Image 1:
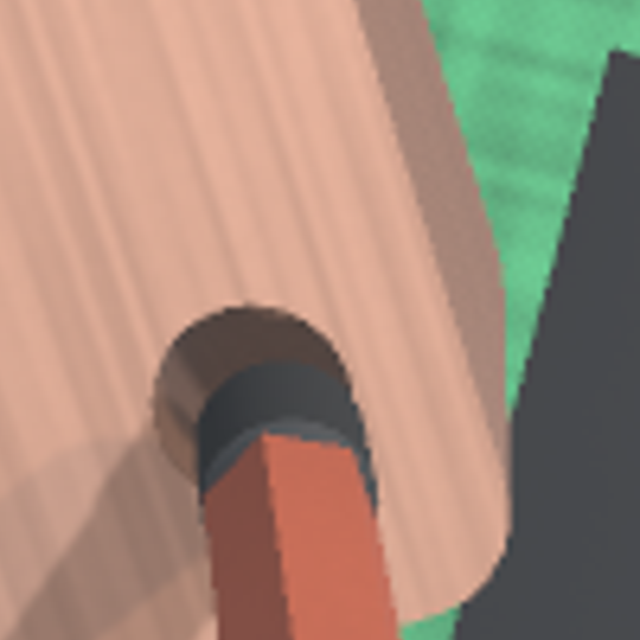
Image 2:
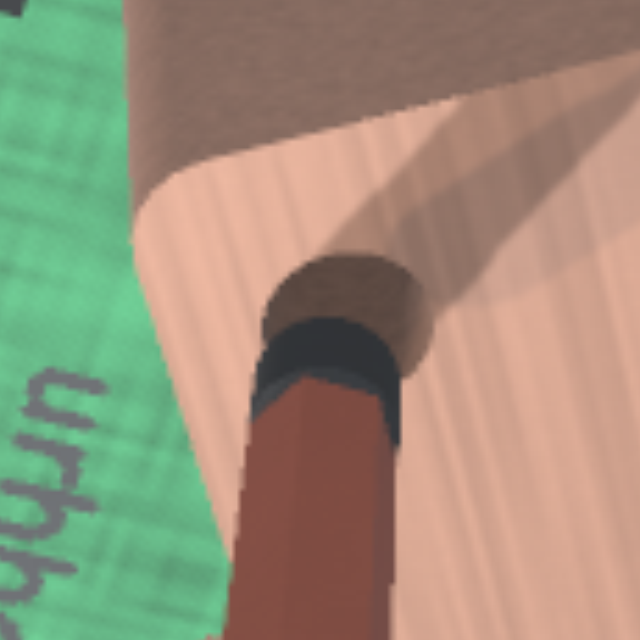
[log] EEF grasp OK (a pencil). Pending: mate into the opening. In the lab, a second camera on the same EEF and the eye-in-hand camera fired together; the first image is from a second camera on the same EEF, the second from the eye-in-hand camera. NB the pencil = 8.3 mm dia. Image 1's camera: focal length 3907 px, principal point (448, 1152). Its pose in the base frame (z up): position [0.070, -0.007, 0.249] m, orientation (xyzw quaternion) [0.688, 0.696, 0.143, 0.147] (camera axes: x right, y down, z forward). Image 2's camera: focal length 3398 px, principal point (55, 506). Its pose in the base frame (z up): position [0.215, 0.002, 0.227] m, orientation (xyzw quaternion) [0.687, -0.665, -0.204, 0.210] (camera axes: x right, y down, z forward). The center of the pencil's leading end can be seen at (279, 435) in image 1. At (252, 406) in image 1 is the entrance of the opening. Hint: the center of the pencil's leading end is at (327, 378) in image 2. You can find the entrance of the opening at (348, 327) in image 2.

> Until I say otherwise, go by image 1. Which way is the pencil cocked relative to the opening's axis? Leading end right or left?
Left
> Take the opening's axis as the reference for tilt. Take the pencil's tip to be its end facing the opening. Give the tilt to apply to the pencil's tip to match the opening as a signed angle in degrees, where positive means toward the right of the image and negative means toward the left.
+6°
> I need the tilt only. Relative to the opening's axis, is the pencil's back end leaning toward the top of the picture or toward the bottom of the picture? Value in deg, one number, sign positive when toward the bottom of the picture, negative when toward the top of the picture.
9
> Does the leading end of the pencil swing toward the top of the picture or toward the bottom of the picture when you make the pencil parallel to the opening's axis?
Down
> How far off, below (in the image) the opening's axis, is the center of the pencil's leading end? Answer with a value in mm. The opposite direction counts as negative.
0.1
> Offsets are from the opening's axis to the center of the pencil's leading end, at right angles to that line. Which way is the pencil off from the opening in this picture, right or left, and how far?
Right, 1.6 mm
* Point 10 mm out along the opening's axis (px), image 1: (241, 455)
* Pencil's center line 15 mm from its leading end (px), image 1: (299, 563)
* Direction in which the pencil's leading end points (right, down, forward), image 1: [-0.10, -0.54, 0.84]
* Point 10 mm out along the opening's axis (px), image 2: (360, 420)
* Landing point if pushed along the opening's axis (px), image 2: (321, 325)
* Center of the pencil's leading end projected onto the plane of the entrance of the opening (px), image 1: (284, 408)
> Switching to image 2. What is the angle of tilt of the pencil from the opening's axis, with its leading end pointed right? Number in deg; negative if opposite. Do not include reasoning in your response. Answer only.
4
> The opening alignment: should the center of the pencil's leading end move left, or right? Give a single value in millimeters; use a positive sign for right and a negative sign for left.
1.5
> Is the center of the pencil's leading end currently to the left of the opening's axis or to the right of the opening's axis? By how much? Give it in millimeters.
Left, 1.5 mm
